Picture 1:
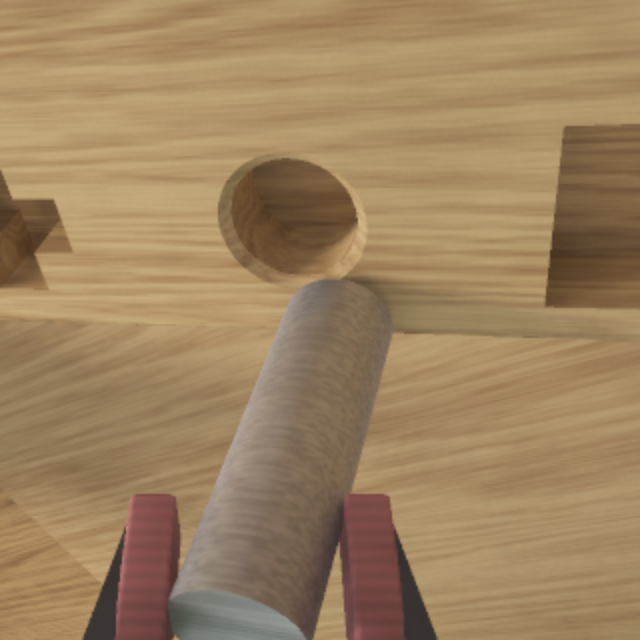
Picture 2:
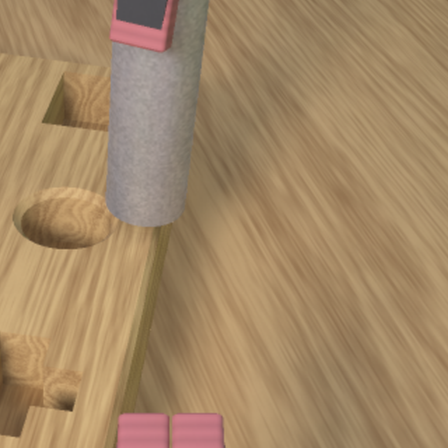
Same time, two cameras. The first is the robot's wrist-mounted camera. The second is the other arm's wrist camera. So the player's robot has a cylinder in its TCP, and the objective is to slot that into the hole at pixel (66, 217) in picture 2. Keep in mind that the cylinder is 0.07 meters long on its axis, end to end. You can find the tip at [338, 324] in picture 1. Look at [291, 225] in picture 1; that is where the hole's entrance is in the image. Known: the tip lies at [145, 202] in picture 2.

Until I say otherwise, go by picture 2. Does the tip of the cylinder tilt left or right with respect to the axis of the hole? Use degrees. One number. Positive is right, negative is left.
0
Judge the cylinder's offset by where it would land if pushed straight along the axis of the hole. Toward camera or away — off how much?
4.4 mm away from the camera.
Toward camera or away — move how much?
4.4 mm toward the camera.
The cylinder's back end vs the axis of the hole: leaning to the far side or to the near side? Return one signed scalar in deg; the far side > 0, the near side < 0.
-1
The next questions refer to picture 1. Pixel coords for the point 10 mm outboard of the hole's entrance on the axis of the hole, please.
[277, 256]
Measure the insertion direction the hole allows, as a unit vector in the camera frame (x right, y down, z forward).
[0.25, -0.72, 0.65]
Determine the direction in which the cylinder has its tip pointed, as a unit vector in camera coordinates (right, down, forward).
[0.27, -0.73, 0.64]
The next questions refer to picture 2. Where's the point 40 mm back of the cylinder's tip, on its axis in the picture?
[156, 61]
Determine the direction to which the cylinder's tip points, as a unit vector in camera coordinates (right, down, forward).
[-0.09, 0.69, 0.72]
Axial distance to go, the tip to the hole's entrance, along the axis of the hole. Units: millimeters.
2.7 mm
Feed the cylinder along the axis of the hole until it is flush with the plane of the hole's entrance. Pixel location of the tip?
[144, 210]
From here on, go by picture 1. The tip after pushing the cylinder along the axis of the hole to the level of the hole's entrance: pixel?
[341, 316]
